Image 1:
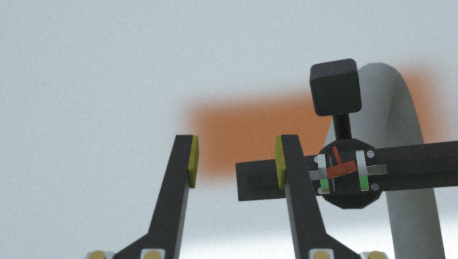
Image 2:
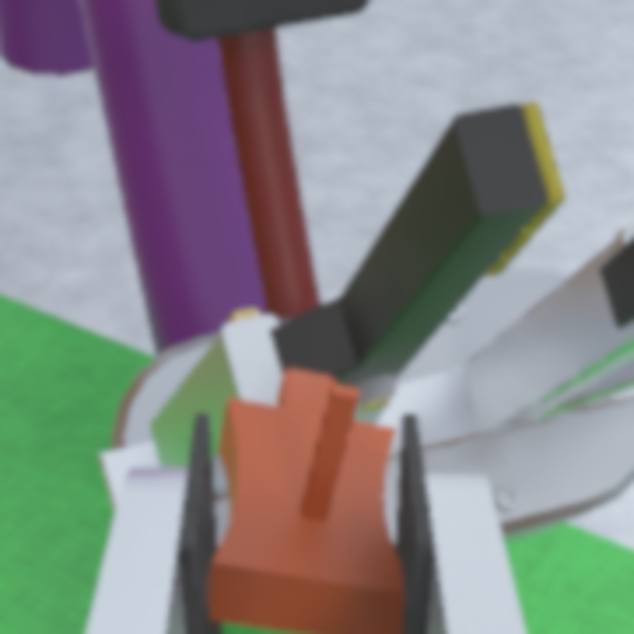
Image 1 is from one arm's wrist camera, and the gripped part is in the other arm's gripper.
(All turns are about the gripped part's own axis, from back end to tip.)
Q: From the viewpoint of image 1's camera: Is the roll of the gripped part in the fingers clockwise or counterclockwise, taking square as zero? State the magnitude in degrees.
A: Counterclockwise, 12.0 degrees
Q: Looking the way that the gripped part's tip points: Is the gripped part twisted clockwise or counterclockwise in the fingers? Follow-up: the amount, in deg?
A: Clockwise, 12.0 degrees
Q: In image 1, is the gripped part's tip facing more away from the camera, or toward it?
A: Toward
